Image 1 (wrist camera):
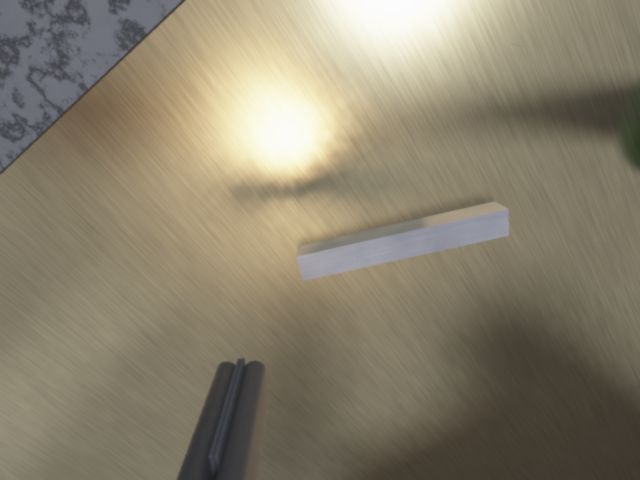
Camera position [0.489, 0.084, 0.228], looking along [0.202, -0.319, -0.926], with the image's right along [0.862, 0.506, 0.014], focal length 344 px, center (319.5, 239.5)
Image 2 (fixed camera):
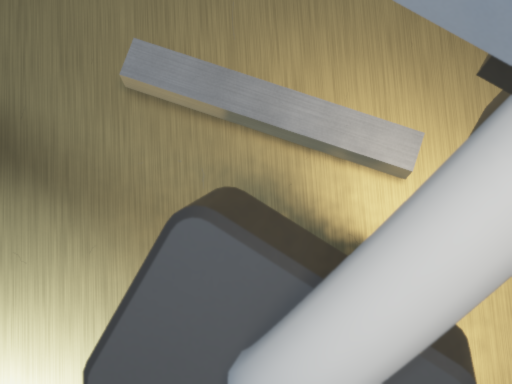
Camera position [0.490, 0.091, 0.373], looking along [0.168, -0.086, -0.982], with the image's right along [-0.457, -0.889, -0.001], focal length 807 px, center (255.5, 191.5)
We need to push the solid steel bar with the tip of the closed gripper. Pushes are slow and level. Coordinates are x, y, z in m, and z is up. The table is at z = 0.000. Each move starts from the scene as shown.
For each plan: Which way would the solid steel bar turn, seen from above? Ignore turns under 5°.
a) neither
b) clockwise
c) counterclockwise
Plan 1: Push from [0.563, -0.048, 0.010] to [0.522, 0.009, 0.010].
b
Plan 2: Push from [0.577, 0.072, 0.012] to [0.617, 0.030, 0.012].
b
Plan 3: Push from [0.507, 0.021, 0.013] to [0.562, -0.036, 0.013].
c
